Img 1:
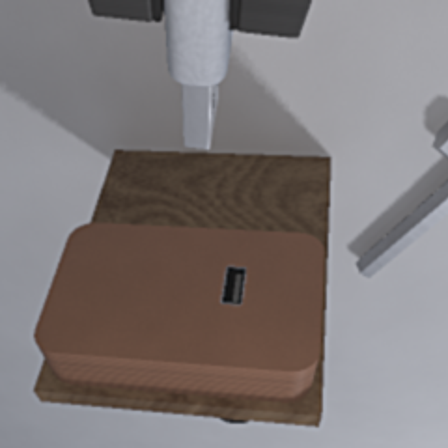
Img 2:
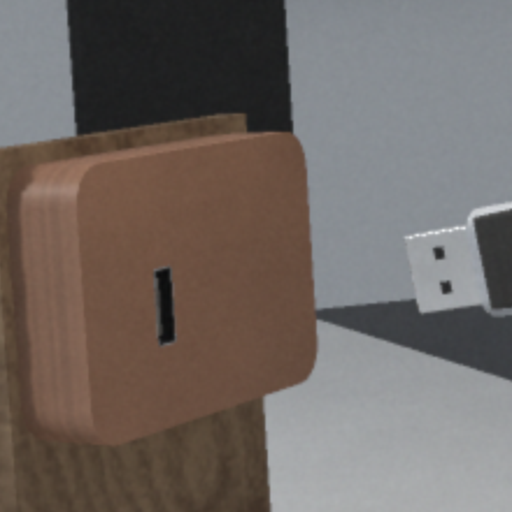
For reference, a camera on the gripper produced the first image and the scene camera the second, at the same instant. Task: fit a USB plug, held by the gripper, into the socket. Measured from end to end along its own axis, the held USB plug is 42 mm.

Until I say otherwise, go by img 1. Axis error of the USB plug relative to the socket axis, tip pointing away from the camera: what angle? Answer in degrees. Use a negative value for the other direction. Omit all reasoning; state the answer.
+10
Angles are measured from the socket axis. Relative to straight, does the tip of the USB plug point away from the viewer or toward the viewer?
away
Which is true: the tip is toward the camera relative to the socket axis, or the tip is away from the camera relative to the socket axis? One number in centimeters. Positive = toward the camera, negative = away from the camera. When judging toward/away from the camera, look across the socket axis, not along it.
+0.5
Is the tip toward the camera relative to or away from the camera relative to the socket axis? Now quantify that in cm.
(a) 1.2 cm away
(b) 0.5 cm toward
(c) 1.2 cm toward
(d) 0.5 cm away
b
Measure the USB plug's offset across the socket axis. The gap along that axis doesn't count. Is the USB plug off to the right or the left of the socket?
It's off to the left.
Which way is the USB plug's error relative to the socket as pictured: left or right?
Left
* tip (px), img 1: (201, 122)
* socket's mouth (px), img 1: (233, 285)
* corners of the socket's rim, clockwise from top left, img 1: (227, 267), (245, 268), (240, 304), (221, 303)
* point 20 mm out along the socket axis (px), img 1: (233, 218)
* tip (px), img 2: (418, 273)
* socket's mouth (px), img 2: (164, 306)
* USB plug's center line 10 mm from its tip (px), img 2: (475, 264)
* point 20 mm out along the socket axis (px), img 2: (270, 309)
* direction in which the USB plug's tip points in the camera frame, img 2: [-0.66, 0.15, 0.73]
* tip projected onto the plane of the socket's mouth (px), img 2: (179, 270)
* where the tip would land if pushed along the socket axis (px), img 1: (211, 299)
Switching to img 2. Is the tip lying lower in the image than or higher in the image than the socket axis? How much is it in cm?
0.6 cm higher
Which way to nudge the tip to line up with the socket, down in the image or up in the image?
down
